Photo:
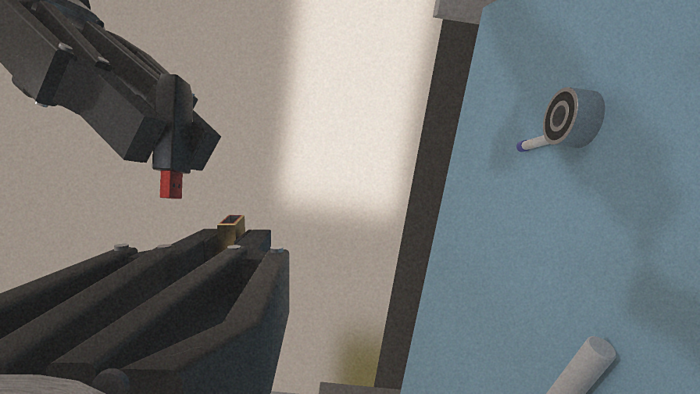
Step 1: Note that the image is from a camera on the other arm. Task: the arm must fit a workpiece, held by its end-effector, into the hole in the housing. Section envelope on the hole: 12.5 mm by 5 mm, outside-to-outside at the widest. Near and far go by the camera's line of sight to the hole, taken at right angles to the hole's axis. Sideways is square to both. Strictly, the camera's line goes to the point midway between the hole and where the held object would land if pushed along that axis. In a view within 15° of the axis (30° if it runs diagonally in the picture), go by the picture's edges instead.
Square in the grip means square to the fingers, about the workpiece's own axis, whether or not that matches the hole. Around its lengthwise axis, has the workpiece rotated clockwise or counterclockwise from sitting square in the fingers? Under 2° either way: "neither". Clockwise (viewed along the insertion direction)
Counterclockwise

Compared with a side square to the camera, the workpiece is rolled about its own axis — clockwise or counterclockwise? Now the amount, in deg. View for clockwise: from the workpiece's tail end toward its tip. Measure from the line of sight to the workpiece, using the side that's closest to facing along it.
Clockwise, 25°

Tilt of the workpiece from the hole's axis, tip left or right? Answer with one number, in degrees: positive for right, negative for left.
-6

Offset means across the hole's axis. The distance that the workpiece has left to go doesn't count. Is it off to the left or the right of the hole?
left

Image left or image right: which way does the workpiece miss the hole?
Image left

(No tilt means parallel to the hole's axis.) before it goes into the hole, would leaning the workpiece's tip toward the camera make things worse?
yes

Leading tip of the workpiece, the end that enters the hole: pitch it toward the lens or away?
Away

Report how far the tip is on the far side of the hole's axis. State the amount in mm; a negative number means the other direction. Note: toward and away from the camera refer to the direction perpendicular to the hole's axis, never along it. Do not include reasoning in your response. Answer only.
11.6

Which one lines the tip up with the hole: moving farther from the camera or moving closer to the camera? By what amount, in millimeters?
Closer, 11.6 mm

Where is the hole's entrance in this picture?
(231, 219)

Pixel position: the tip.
(171, 198)

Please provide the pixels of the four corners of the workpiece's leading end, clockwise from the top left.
(159, 197), (169, 197), (182, 199), (172, 198)

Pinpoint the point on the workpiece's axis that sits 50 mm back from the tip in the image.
(175, 88)

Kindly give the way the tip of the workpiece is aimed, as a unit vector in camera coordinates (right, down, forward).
[-0.02, 1.00, -0.04]

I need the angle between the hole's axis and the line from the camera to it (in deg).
74°

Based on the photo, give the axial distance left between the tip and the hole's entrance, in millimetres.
8.7 mm

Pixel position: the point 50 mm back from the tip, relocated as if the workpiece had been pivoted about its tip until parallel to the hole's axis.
(160, 81)

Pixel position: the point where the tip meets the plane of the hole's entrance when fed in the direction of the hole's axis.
(172, 217)
